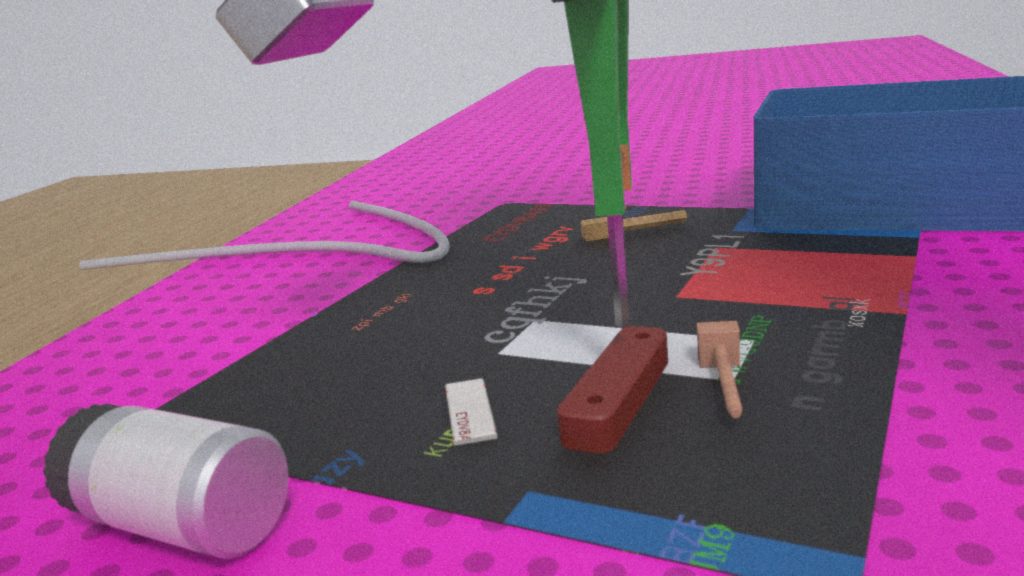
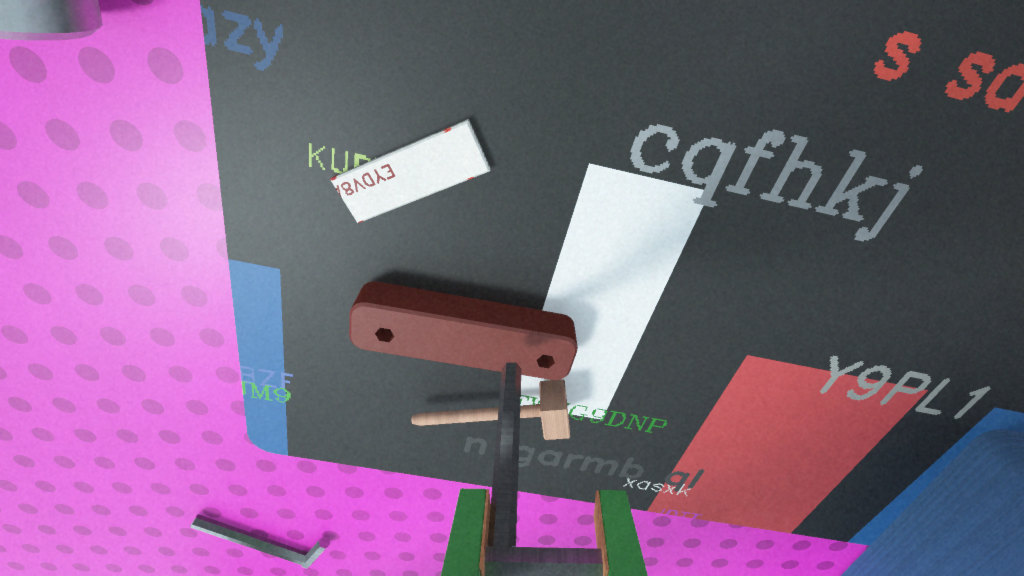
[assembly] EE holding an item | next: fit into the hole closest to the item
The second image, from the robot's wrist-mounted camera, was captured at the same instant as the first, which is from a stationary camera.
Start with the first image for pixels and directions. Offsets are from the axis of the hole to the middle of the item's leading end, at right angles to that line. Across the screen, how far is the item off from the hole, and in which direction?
7.4 mm to the left

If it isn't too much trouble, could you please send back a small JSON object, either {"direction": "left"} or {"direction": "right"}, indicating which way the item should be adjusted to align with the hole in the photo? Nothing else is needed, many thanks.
{"direction": "right"}

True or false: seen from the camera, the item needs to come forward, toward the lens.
False

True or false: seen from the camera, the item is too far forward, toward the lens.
True

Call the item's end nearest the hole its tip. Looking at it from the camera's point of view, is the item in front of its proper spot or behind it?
front

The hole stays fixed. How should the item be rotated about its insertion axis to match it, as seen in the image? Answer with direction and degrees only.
clockwise 13 degrees

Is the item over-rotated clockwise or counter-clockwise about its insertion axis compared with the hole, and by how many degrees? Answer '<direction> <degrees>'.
counter-clockwise 13

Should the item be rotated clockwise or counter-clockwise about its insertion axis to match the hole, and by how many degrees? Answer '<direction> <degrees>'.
clockwise 13
